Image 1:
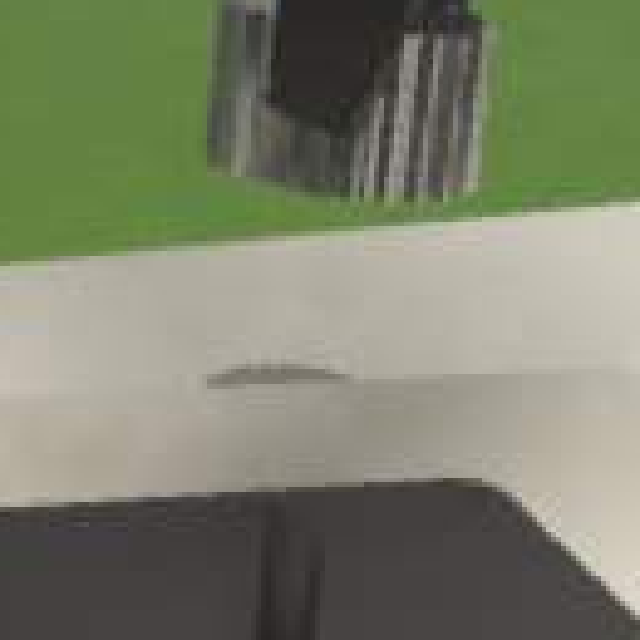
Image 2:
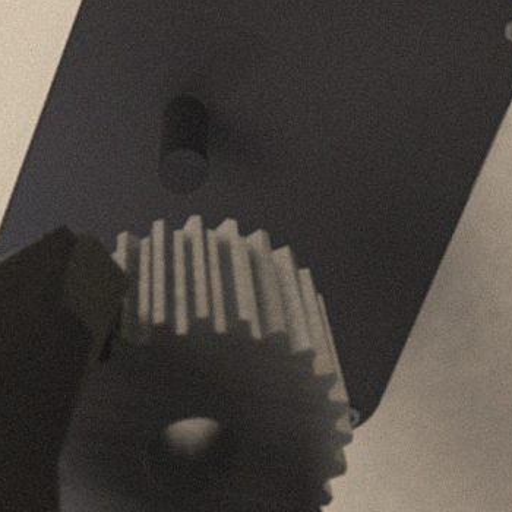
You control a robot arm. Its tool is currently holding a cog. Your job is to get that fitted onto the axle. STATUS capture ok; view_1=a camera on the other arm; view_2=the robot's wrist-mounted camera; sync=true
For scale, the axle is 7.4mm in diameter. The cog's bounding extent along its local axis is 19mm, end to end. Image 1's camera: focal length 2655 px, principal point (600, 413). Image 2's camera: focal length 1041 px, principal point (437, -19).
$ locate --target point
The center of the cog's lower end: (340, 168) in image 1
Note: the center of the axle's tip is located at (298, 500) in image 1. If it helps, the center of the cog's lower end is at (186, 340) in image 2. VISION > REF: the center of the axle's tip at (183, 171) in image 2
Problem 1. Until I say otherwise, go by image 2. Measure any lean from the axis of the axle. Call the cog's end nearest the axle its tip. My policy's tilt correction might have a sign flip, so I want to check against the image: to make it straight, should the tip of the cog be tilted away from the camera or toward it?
The tip should be tilted away from the camera.

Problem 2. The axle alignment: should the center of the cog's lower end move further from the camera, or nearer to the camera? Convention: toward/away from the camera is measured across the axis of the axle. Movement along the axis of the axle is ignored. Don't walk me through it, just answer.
nearer

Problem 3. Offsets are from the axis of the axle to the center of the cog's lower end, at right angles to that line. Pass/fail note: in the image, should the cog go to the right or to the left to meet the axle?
To the left

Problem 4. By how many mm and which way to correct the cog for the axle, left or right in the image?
0.8 mm left

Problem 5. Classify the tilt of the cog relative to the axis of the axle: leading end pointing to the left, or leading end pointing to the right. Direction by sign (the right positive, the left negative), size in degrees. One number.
-2

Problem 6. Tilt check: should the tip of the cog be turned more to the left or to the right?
right
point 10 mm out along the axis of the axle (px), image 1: (305, 424)
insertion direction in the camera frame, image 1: [-0.13, 0.93, 0.35]
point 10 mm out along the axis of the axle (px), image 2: (182, 201)
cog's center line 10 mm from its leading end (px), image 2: (189, 398)
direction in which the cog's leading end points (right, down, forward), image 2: [-0.25, -0.29, 0.92]
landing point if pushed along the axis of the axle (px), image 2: (188, 184)
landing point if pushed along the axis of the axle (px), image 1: (307, 495)
